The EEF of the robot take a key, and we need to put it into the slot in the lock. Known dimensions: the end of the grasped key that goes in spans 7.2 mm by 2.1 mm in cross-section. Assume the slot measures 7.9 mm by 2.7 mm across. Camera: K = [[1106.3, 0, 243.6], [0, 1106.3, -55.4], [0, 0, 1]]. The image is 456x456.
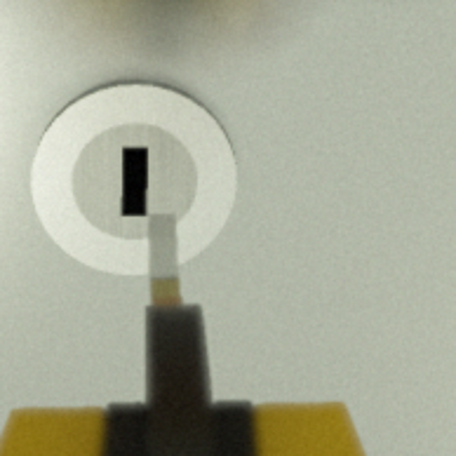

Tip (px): [161, 235]
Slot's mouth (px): [134, 182]
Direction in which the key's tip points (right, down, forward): [-0.10, -0.20, 0.97]
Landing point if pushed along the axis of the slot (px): [161, 128]
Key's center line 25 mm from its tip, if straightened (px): [161, 428]

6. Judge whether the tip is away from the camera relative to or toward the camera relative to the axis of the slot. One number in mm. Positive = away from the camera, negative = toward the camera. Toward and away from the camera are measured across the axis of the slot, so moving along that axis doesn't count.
-6.0

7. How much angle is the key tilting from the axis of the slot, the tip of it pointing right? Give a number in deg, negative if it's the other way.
-1
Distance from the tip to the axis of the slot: 6.6 mm
